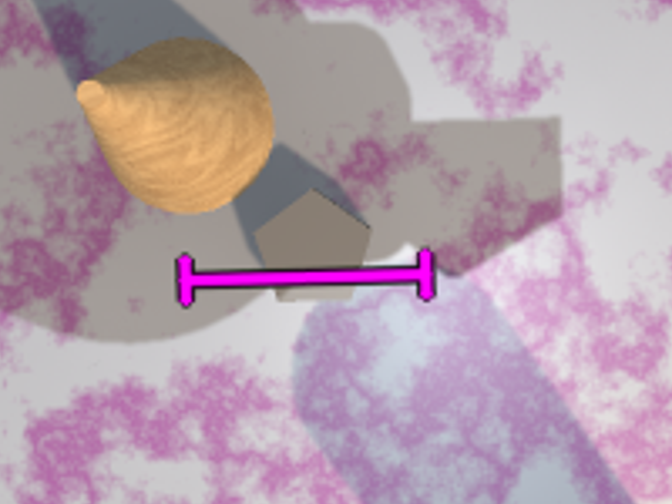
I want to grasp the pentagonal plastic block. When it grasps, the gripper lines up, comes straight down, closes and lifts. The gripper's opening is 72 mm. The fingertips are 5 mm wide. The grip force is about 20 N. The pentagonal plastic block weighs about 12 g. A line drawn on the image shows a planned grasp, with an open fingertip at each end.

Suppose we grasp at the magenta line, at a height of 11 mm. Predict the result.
It's held firmly, and lifts cleanly.
